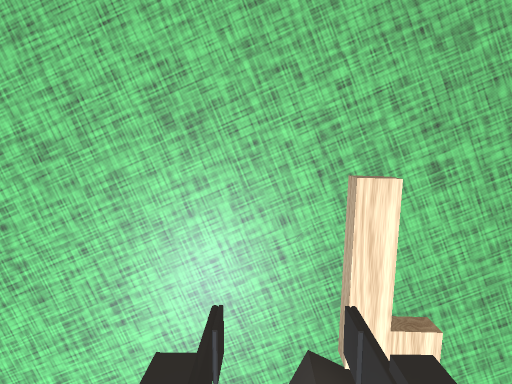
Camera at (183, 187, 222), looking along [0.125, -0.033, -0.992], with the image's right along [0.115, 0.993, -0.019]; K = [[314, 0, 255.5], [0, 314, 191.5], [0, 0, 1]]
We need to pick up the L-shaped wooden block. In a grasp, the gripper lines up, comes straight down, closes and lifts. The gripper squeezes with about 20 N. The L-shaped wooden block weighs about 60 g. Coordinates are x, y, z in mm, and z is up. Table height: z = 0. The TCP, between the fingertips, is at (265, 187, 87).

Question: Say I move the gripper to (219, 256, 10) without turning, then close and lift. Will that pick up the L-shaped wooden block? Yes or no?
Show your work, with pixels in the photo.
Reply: Open fingertips: (329, 192) and (410, 192)
Their height above the table: 10 mm
Way in: clear.
The fingers overlap it by 11 mm from their tips.
Width at the pads: 28 mm
Once gripped, the pads press on it head-on.
Weight: about 60 g
Center of mass: (376, 287), 69 mm horizontally from the middle of where it's gripped
The pads can hold that.
Answer: Yes

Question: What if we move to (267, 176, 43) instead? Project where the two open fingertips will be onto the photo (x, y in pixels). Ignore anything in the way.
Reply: (215, 292) and (306, 293)

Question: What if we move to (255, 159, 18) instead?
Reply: (192, 262) and (273, 263)

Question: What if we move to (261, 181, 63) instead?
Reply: (216, 298) and (318, 298)

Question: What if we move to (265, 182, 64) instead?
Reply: (218, 305) and (321, 305)
